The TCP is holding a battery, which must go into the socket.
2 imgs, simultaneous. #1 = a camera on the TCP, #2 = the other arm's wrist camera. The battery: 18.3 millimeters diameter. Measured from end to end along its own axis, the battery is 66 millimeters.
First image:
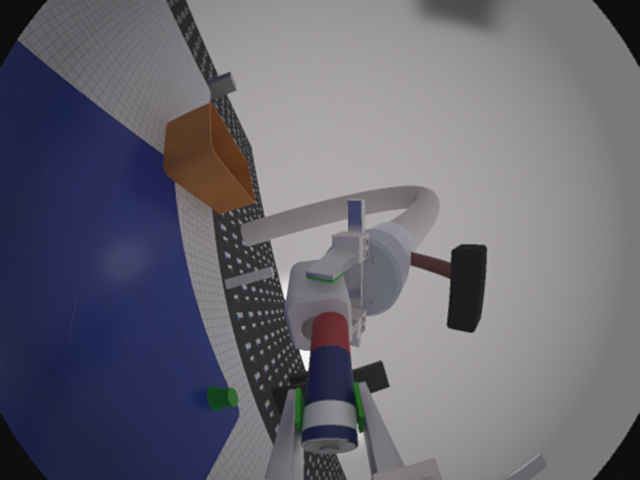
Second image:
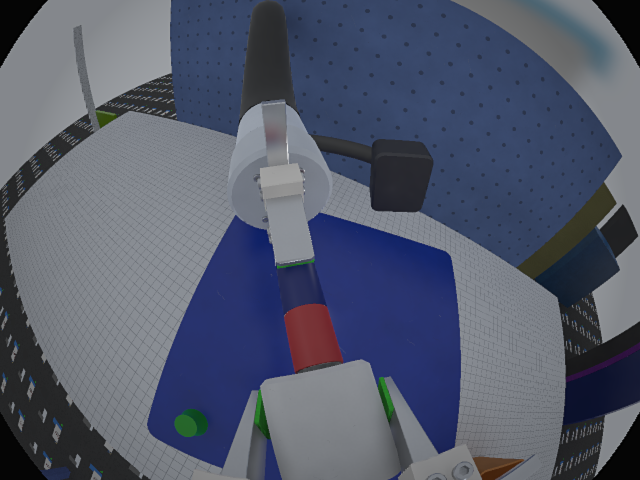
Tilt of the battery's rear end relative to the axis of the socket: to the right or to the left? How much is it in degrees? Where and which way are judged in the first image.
left, 4.4°
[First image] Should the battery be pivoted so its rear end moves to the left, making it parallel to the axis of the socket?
no
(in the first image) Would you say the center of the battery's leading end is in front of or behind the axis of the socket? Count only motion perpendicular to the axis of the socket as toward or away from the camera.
in front
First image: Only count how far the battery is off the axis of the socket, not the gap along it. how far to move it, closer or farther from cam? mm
farther, 4.7 mm
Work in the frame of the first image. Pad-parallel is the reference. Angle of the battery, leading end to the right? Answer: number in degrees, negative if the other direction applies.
+4.4
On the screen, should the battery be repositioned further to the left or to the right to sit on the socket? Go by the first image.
It should be repositioned further to the left.
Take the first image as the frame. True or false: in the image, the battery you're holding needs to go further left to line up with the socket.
True
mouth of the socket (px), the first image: x=318, y=330
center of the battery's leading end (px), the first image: x=330, y=324
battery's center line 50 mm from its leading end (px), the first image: x=330, y=411
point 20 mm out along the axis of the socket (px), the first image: x=320, y=358
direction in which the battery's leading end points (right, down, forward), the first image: [0.03, -0.34, 0.94]
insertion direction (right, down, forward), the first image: [-0.04, -0.33, 0.94]
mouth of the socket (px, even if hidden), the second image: x=308, y=375
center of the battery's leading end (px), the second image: x=319, y=369
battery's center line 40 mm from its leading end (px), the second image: x=298, y=281
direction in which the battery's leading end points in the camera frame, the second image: [0.24, 0.71, -0.67]
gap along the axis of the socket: 1.1 mm
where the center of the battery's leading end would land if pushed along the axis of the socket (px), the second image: x=320, y=371
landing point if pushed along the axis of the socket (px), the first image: x=329, y=323
